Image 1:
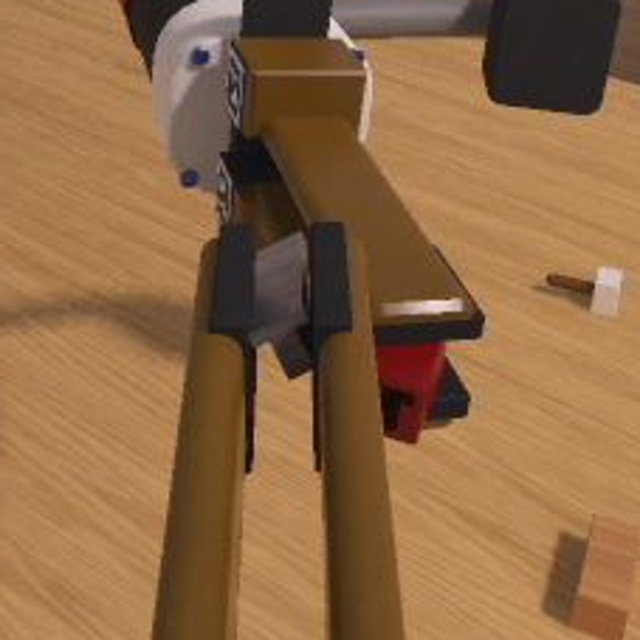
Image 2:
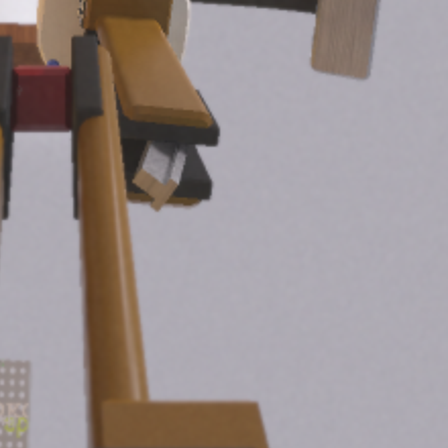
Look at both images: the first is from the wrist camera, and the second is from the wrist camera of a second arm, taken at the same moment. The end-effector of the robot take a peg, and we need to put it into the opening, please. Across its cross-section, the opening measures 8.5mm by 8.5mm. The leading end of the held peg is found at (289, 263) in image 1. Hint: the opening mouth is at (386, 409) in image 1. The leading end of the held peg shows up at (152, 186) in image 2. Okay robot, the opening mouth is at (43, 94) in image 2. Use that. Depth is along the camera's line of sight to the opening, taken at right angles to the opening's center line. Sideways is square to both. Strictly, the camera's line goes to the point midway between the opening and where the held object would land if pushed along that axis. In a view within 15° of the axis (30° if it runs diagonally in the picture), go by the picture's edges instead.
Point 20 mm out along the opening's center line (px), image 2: (44, 90)
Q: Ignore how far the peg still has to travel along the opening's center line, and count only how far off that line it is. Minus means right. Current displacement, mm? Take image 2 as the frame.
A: -23.3 mm
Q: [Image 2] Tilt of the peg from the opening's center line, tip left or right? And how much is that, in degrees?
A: Left, 14.8°
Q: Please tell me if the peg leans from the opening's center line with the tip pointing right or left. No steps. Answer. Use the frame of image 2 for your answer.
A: Left
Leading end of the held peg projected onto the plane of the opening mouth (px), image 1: (293, 258)
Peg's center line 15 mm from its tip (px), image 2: (161, 158)
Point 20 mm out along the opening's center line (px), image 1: (355, 488)
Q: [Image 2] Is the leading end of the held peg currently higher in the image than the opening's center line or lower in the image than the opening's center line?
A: Lower
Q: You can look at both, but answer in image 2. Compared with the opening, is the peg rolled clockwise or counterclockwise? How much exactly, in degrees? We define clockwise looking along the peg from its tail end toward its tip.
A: Counterclockwise, 35.4°
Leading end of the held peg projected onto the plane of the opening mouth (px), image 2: (153, 187)
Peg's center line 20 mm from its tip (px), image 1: (289, 303)
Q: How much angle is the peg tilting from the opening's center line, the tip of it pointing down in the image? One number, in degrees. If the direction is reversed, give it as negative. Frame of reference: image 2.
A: 15.8
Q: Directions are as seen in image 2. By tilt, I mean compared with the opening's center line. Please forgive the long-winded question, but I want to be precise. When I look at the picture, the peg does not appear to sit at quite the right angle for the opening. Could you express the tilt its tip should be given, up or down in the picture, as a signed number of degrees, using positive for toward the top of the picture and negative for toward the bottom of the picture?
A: +15.8°
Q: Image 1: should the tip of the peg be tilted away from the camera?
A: no
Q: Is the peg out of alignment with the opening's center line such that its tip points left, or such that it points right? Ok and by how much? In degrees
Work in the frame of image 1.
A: Left, 11.0°
